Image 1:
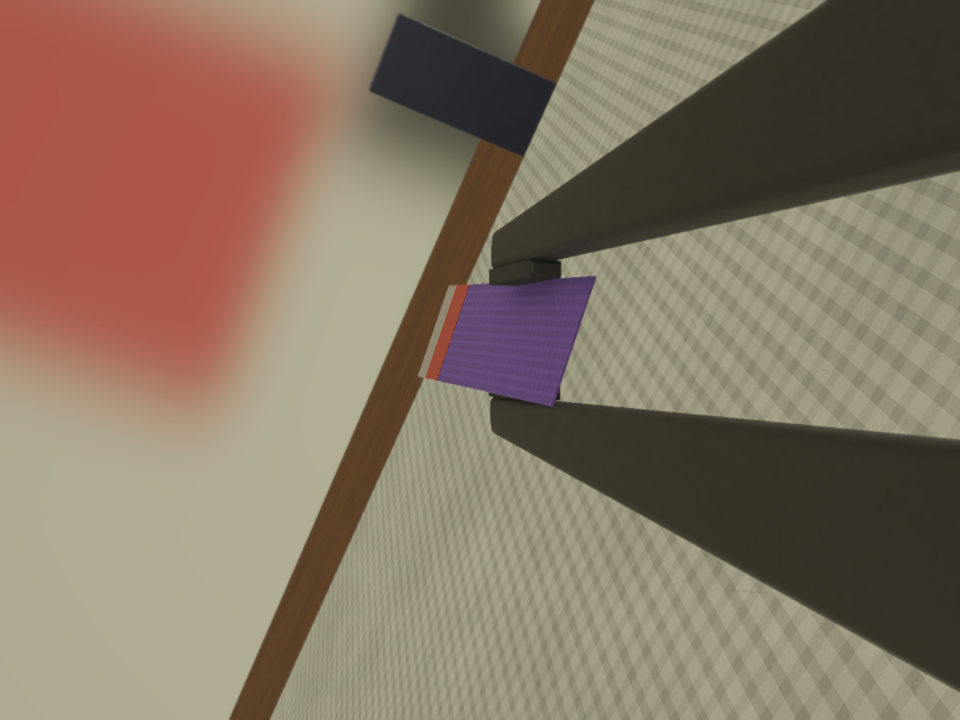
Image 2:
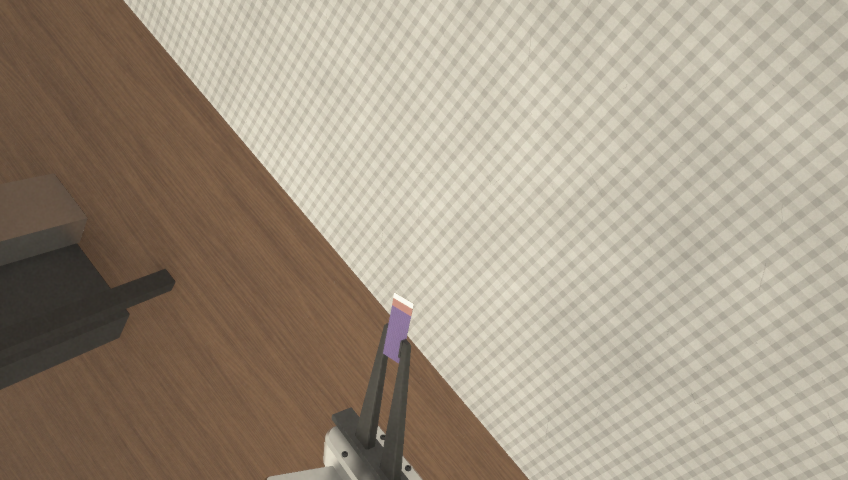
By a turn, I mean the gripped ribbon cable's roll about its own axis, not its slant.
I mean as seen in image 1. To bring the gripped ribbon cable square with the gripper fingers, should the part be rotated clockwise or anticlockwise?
Anticlockwise
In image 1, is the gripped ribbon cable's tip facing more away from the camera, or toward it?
Away
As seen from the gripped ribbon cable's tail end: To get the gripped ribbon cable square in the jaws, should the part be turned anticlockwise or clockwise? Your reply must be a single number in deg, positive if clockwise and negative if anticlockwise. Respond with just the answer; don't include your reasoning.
-18.6
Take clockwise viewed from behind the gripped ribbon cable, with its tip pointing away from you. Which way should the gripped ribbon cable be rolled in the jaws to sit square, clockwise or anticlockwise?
Anticlockwise
